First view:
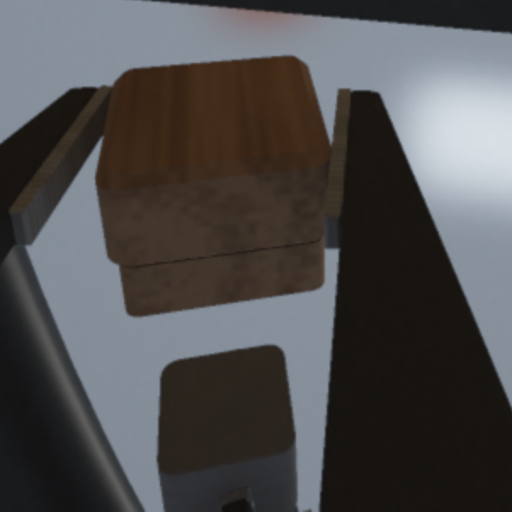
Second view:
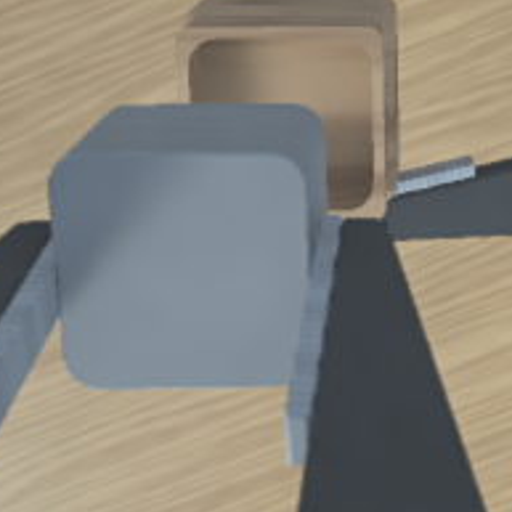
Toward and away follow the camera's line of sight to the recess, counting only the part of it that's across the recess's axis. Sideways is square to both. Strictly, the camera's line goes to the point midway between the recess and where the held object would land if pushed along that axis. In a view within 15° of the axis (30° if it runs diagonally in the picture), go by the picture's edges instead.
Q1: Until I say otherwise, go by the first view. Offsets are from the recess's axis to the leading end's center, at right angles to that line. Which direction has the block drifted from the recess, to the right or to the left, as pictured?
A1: It has drifted to the left.

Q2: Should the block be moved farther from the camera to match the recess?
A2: No

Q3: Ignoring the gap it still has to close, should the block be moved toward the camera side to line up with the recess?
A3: Yes

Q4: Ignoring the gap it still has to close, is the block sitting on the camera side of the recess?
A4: No
